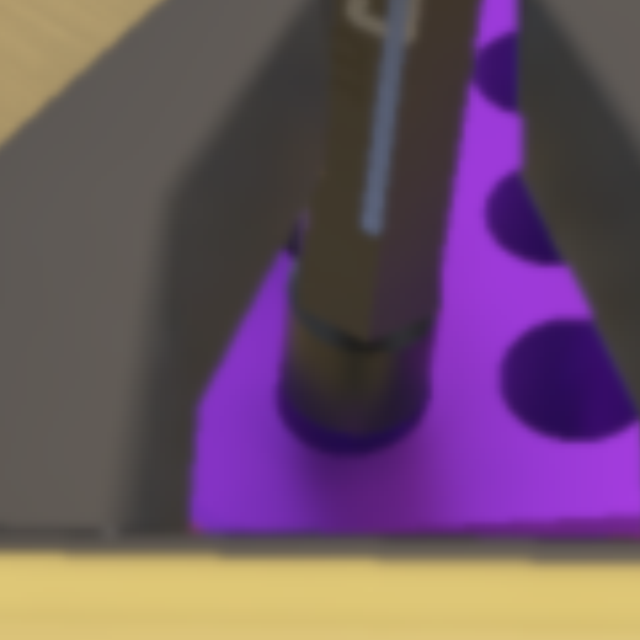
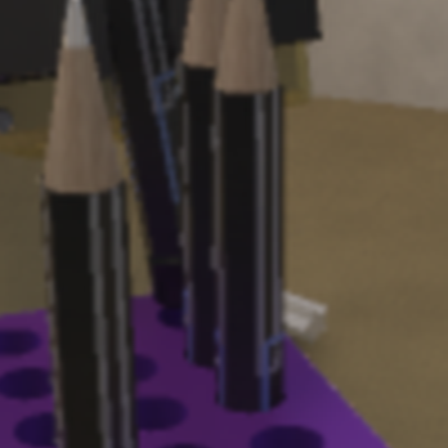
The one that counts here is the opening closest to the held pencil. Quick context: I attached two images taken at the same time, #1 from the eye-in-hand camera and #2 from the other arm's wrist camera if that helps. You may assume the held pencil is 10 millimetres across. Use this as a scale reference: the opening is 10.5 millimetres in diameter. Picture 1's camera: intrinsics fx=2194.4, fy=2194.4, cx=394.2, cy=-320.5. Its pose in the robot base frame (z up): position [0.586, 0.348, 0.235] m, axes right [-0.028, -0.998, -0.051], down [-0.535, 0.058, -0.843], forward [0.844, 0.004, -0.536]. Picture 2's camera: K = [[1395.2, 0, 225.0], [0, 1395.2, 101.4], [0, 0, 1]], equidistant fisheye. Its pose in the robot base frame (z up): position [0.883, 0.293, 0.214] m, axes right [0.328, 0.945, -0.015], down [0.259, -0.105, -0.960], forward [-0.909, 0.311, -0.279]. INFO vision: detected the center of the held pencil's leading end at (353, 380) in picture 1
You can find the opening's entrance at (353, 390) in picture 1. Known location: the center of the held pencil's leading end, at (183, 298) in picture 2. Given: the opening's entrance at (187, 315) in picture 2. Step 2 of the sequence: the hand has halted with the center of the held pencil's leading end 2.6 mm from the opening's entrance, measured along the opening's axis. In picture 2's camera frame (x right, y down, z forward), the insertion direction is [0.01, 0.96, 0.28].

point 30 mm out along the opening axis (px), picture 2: (183, 141)
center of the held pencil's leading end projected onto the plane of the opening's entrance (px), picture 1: (356, 407)
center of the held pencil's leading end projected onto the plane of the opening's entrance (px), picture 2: (184, 312)
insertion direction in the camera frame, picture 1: [0.05, 0.84, 0.54]

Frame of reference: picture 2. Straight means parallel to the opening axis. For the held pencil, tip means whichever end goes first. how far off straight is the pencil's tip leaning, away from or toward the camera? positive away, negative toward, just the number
+2°

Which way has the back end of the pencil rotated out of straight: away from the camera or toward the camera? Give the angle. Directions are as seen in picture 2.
Toward the camera, 2°

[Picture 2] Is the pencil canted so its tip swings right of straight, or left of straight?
Right

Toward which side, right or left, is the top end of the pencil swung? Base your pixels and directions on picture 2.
left
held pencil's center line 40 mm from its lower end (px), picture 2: (141, 67)
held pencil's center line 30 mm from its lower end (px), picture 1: (397, 34)

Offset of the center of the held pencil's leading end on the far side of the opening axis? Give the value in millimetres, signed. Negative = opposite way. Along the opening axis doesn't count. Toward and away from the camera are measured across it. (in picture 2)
1

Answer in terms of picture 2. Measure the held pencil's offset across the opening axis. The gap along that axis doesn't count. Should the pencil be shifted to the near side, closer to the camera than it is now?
Yes
